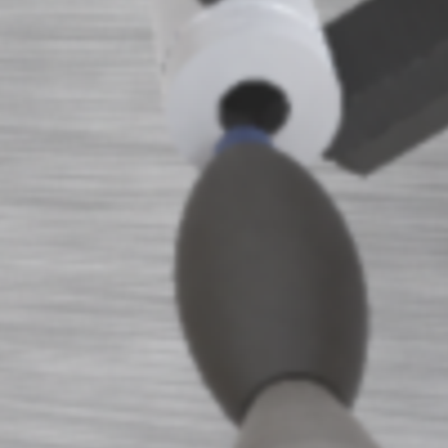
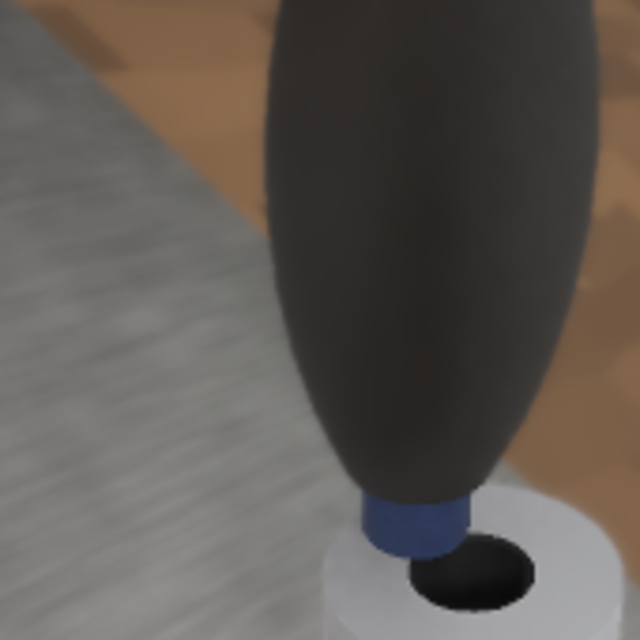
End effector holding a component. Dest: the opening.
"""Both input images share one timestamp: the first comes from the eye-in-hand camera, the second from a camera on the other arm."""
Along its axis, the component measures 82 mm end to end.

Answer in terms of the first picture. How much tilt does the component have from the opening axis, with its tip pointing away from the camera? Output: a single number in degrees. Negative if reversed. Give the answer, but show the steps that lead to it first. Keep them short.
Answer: Tip at (243, 153)
30 mm back along its center line: (277, 330)
If it were straight, that would be at (282, 336)
The difference has a component of 7.0 px towards the camera
At about 9.24 px/mm, that's 7.0 / 9.24 = 0.8 mm
Its back end leans asin(0.8 / 30) = 2° that way, so its tip points away from the camera
Answer: 2
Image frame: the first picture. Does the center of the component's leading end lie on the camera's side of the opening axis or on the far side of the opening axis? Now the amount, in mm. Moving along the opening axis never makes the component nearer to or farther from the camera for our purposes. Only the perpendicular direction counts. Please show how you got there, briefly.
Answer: The first picture: tip at (243, 153), opening at (253, 110)
The second picture: tip at (415, 527), opening at (471, 571)
Let g be the gap along the axis, d the offset away from the first picture's camera, and s the offset to the right in the first picture
s ≈ -1.9 mm
In the first picture it looks 4.0 mm out along the axis: 0.52 g + 0.85 d + 0.01 s = 4.0
In the second picture it looks 2.6 mm out along the axis: 0.78 g + 0.21 d - 0.6 s = 2.6
Solving: g = 0.7 mm, d = 4.3 mm
Answer: far side, 4.3 mm
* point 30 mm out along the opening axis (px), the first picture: (293, 288)
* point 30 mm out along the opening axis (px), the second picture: (486, 84)
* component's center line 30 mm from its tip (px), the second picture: (433, 43)
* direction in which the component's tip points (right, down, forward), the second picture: [0.04, 0.75, 0.66]
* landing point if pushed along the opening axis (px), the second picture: (415, 537)
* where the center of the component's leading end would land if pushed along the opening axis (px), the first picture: (243, 149)
